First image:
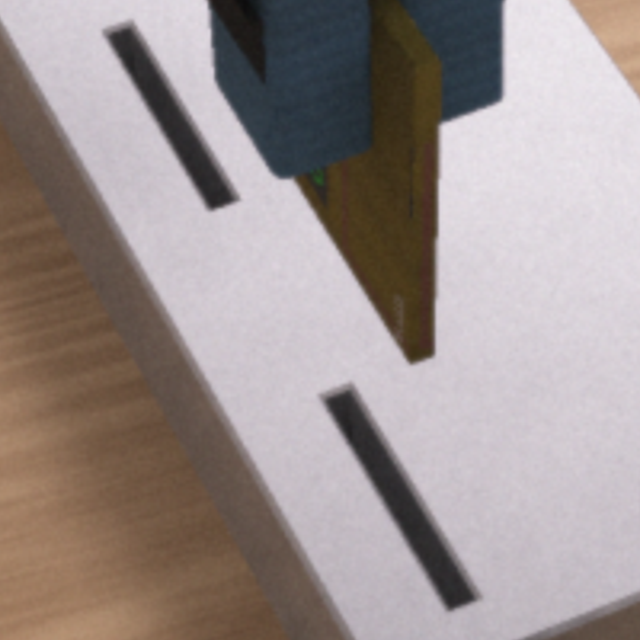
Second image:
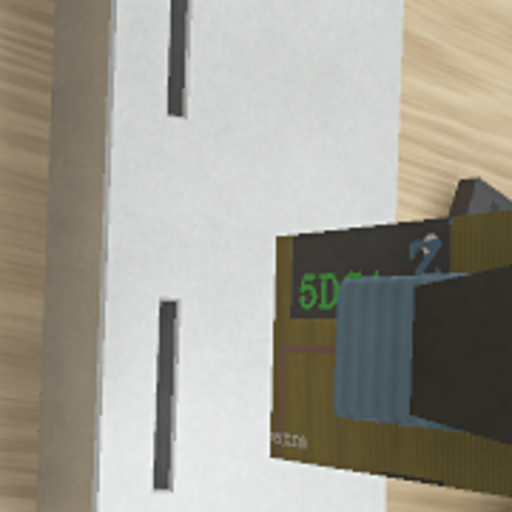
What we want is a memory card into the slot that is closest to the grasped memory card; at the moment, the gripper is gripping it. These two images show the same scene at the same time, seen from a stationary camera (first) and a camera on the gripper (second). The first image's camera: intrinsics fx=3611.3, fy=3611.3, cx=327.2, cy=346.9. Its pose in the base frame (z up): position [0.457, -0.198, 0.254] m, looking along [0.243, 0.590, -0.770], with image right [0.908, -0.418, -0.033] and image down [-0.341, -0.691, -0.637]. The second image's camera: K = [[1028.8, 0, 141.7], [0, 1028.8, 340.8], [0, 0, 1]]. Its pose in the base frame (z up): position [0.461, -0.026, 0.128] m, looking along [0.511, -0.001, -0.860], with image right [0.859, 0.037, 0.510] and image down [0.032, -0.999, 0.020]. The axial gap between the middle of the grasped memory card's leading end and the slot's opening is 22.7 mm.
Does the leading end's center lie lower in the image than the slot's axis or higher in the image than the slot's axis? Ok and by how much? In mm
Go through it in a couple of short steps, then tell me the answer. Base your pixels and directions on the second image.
Leading end at (279, 347), slot at (166, 396)
Gap along the axis ≈ 22.7 mm
Pushed straight in, it lands at (168, 342)
Its miss has a component of 53.2 px toward the top of the picture
Scale that way ≈ 7.81 px/mm
Offset = 53.2 / 7.81 = 6.8 mm
Answer: higher, 6.8 mm
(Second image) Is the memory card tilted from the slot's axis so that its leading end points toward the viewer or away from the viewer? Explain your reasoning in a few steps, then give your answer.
Leading end at (279, 347)
10 mm back along its center line: (343, 348)
If it were straight, that would be at (341, 349)
The difference has a component of 2.7 px away from the viewer
At about 7.54 px/mm, that's 2.7 / 7.54 = 0.4 mm
Its rear end leans asin(0.4 / 10) = 2° that way, so its leading end points toward the viewer
Answer: toward
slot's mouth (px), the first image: (398, 494)
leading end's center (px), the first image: (356, 258)
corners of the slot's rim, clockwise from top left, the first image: (323, 396), (349, 386), (476, 596), (449, 607)
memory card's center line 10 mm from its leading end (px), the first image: (356, 170)
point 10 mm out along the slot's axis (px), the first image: (396, 418)
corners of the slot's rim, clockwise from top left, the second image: (161, 300), (178, 301), (171, 490), (154, 491)
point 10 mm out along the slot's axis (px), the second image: (210, 401)
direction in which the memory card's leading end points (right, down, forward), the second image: [-0.54, -0.01, 0.84]
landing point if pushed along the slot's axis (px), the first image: (363, 435)
